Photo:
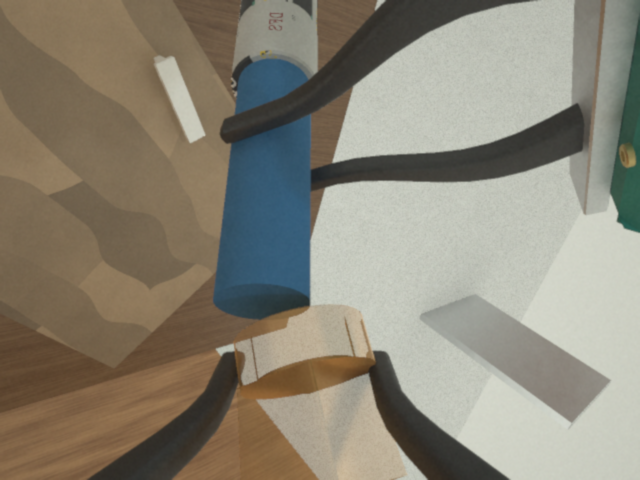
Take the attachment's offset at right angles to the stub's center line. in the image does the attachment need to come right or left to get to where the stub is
left
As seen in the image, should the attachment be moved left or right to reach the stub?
Left
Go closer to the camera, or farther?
Closer.
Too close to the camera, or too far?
Too far.
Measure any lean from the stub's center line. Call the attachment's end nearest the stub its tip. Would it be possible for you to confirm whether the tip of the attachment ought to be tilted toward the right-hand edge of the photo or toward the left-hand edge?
It ought to be tilted toward the right-hand edge.
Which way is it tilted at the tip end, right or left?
left
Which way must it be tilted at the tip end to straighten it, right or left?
right
